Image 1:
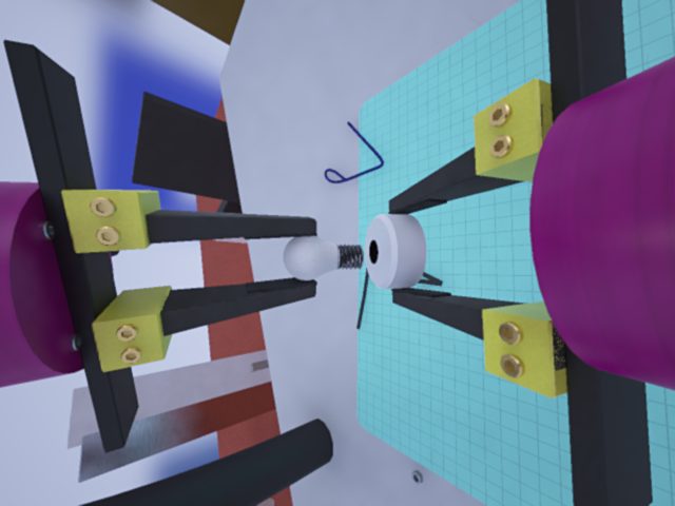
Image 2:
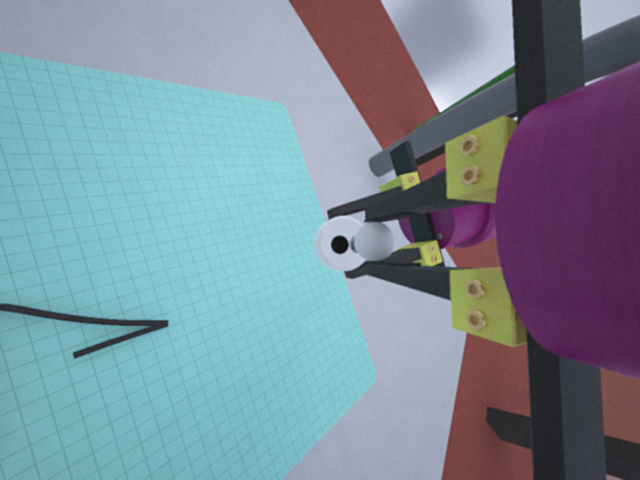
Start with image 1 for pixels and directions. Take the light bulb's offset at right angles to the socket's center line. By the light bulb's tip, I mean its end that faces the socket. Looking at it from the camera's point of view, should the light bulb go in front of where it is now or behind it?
behind

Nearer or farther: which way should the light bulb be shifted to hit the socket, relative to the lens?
Farther

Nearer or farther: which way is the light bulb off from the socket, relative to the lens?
Nearer

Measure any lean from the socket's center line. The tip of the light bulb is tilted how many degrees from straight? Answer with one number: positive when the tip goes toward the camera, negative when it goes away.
+2.4°

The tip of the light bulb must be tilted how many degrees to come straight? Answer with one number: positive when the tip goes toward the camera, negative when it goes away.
-2.4°

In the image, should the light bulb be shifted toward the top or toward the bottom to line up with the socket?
Toward the top

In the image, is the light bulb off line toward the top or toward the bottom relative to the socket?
Toward the bottom

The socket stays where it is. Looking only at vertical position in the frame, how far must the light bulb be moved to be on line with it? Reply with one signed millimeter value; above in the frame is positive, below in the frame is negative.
+2.2 mm
